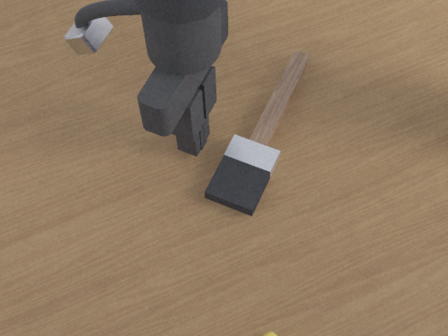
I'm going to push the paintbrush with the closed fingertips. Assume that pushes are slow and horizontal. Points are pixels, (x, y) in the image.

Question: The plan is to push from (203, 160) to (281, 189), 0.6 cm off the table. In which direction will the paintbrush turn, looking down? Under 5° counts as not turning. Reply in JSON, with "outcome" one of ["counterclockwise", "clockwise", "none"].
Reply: {"outcome": "counterclockwise"}
